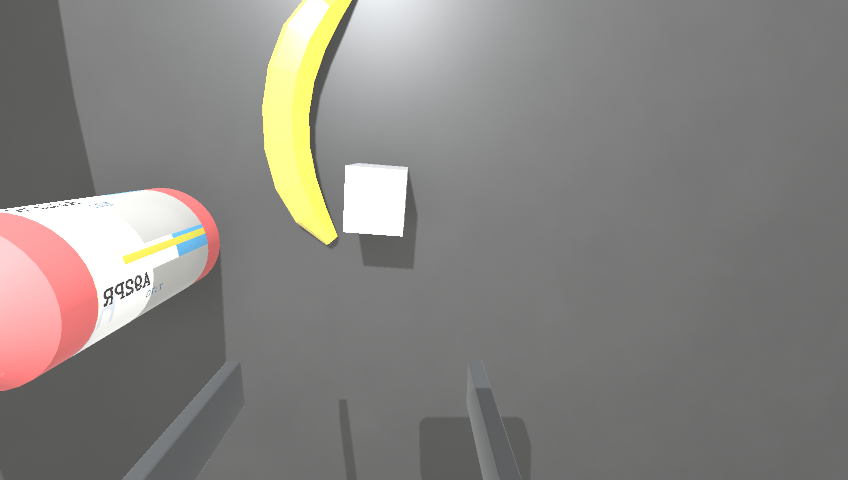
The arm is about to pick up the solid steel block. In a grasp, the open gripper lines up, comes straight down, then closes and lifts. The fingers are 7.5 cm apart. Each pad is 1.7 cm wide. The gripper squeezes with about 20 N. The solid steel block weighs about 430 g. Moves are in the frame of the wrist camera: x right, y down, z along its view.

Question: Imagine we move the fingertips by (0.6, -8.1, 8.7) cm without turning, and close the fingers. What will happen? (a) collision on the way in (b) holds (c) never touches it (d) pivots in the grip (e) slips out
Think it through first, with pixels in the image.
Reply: Open fingertips: (326, 180) and (459, 181)
Their height above the table: 3.2 cm
Way in: clear.
The fingers overlap it by 1.7 cm from their tips.
Width at the pads: 3.2 cm
Once gripped, the pads press on it head-on.
Weight: about 430 g
Center of mass: (378, 196), 1.2 cm horizontally from the middle of where it's gripped
The pads can hold that.
Answer: b

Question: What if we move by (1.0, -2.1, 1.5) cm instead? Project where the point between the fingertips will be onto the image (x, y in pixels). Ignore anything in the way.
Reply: (390, 312)

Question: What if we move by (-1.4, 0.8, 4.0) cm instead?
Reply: (341, 366)

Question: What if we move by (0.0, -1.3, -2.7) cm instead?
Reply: (339, 370)

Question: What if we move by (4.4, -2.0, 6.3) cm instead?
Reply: (465, 295)
